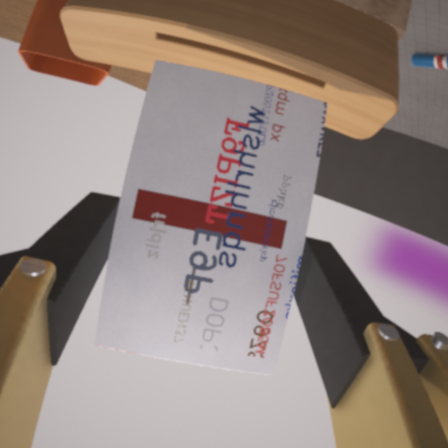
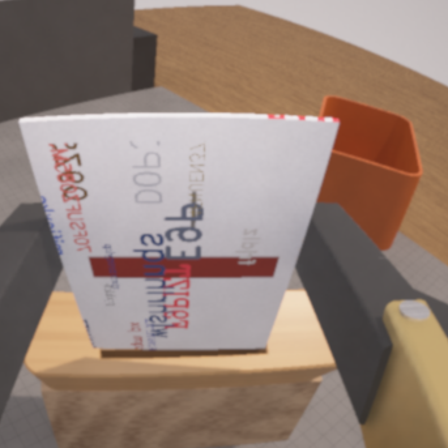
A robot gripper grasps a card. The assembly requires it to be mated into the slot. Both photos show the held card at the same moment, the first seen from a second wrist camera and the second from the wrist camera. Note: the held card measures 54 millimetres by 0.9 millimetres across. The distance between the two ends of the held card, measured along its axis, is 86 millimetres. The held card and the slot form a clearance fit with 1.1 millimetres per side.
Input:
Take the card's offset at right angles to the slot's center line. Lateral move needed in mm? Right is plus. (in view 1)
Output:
-3 mm
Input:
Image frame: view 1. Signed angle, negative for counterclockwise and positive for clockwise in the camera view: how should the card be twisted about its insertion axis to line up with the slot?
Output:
-4°
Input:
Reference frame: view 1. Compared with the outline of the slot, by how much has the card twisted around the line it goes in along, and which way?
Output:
Clockwise, 4°.
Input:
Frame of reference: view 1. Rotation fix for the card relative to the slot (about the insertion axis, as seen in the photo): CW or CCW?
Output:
CCW
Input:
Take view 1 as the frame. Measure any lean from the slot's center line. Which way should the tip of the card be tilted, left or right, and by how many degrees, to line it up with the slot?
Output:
Right, 6 degrees
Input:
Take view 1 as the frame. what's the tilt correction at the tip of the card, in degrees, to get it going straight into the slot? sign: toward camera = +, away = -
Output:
-13°
